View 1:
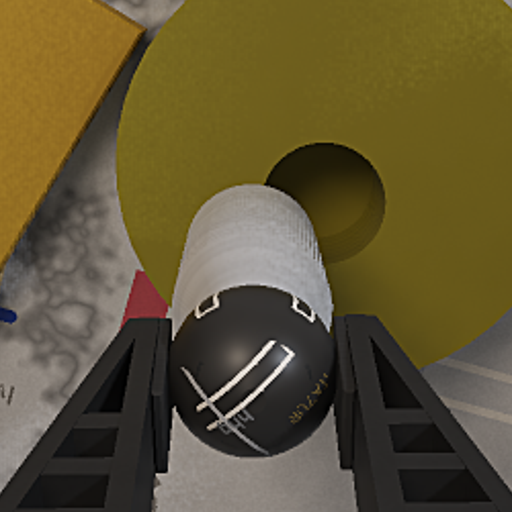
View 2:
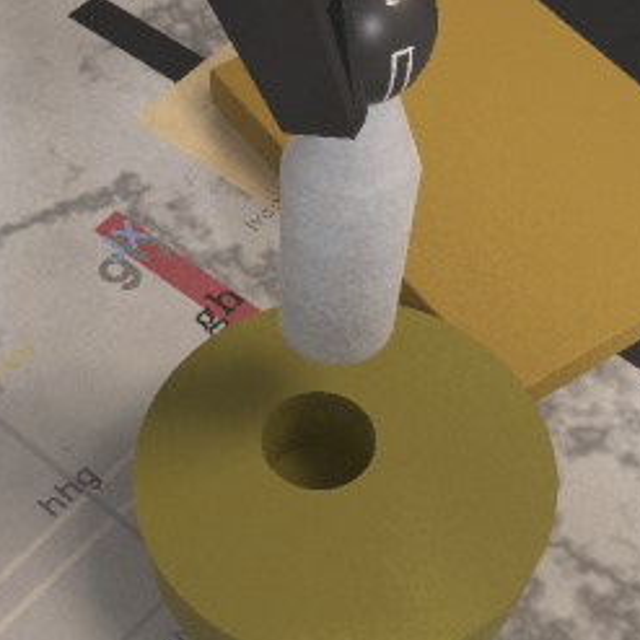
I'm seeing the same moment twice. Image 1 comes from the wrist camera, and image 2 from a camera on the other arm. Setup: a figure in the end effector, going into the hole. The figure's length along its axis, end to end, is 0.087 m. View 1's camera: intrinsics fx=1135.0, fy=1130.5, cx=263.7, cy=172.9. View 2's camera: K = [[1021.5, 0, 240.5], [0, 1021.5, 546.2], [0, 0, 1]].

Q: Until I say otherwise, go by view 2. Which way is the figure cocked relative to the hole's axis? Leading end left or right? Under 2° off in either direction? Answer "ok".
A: ok
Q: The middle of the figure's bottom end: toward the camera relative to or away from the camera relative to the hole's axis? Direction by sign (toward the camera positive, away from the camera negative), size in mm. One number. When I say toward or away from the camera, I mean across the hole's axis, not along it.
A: -16.5
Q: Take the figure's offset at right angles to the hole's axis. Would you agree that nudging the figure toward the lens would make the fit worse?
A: No
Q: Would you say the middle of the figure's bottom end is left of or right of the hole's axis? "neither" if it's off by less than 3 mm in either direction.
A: neither
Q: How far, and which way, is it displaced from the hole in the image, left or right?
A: 2.2 mm right
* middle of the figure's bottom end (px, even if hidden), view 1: (251, 247)
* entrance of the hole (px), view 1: (323, 203)
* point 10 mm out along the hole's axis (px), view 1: (326, 213)
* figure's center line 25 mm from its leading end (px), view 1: (251, 278)
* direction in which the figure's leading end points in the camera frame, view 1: [-0.01, -0.16, 0.99]
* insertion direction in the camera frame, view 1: [-0.01, -0.18, 0.98]
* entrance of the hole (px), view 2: (318, 439)
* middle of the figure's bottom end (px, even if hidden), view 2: (335, 319)
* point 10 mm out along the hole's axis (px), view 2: (319, 417)
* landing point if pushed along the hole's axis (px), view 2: (331, 383)
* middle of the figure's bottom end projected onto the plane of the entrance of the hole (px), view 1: (251, 219)
